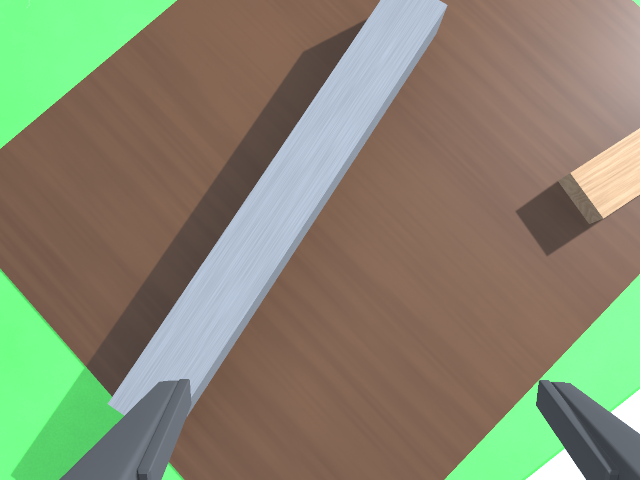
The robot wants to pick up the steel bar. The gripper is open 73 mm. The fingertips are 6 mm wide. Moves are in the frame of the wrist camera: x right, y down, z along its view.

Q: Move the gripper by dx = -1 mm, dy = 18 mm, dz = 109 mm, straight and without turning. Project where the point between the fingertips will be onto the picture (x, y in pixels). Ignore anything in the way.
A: [341, 364]

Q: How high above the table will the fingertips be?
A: 38 mm

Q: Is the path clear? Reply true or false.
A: true

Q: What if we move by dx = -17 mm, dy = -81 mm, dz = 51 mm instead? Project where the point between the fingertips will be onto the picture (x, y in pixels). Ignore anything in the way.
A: [295, 76]
